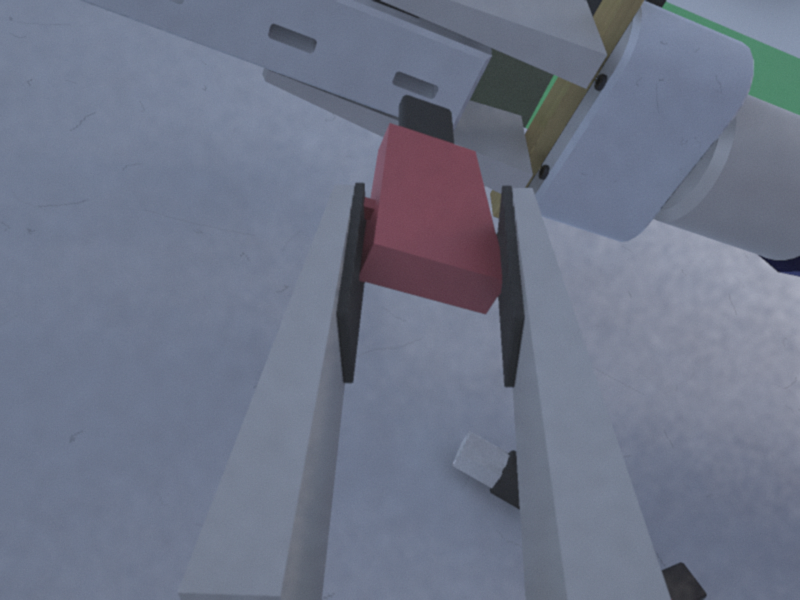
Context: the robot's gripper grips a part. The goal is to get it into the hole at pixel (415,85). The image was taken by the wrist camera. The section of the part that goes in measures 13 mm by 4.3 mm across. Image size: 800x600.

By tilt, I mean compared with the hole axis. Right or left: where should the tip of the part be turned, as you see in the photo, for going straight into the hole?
right

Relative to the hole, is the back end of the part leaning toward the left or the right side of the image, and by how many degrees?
Toward the right side, 3 degrees

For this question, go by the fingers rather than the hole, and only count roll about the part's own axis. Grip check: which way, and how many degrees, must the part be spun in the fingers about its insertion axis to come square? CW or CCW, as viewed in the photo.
CCW 21°

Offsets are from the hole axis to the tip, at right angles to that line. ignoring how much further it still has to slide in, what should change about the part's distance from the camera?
make it farther

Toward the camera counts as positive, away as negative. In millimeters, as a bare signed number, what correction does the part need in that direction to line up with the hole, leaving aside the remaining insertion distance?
-12.5

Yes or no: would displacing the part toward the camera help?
No

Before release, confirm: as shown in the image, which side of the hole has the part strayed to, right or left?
Right

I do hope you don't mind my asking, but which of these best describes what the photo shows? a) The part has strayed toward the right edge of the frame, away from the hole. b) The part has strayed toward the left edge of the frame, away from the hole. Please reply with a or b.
a
